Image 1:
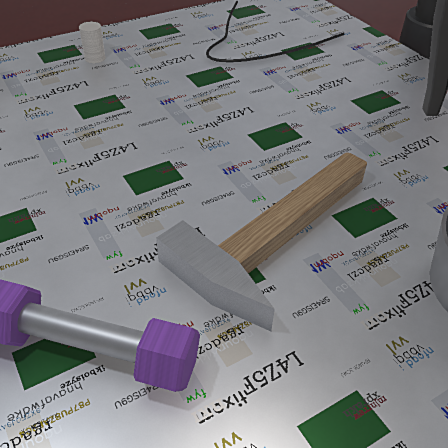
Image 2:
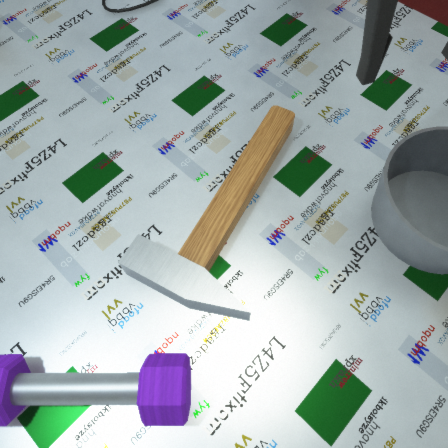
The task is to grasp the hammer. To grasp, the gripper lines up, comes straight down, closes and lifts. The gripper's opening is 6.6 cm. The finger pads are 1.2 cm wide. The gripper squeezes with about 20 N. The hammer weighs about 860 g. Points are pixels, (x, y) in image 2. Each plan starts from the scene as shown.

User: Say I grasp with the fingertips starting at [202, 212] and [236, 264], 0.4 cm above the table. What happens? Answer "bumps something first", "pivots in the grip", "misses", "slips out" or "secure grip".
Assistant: pivots in the grip

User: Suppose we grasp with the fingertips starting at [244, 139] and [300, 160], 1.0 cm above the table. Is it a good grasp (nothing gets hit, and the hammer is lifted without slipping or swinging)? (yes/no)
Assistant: no
